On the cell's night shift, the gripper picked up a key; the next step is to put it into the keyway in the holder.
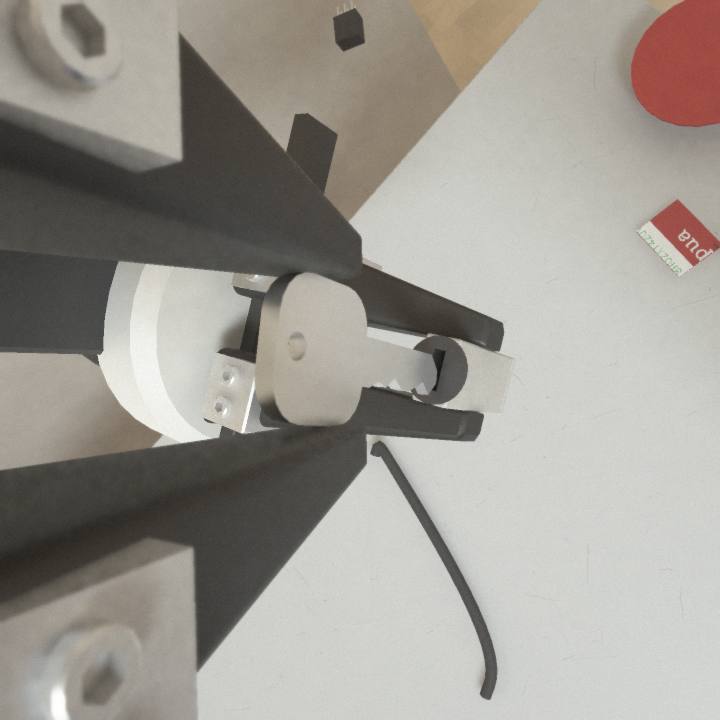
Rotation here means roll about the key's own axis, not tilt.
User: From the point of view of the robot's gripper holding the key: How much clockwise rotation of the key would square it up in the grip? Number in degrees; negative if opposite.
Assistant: -3
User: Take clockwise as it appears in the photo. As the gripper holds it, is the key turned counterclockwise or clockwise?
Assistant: clockwise
